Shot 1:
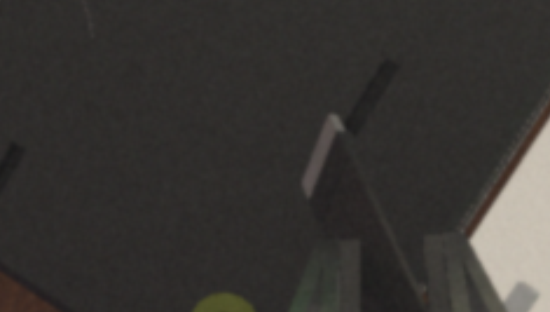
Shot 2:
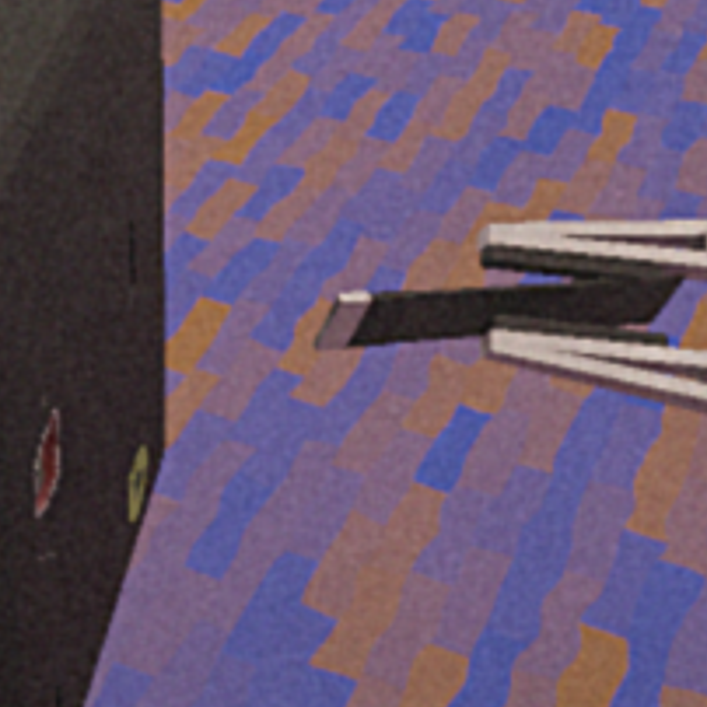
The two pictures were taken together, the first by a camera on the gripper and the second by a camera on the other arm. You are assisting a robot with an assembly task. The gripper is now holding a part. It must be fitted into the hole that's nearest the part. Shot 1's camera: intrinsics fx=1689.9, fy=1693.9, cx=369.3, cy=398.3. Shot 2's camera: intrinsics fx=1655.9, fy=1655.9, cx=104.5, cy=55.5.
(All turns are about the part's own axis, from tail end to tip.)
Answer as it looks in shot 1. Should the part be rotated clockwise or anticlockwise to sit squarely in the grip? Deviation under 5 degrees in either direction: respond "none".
Anticlockwise

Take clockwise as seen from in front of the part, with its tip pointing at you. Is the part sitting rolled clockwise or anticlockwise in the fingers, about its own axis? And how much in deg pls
Anticlockwise, 25.0 degrees

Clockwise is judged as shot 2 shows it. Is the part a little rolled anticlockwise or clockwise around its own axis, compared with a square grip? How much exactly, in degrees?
Anticlockwise, 25.0 degrees

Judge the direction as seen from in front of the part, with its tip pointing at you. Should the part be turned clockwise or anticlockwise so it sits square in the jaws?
Clockwise
